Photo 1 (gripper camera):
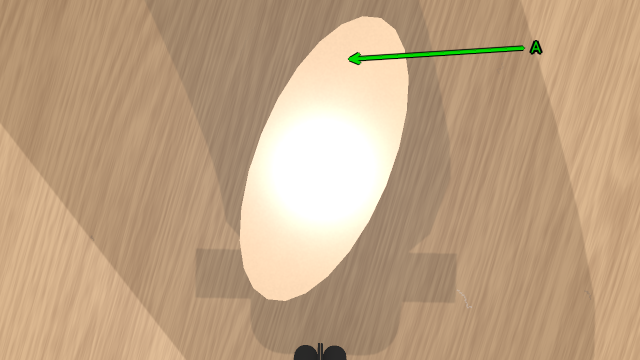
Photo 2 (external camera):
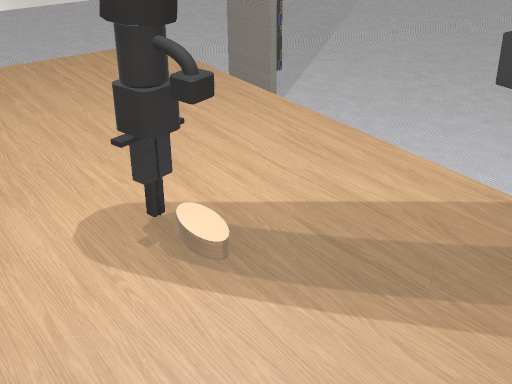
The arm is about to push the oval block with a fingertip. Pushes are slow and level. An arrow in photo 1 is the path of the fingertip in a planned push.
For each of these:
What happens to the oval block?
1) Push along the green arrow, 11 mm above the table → It slides, and turns counterclockwise by about 20° (seen from above).
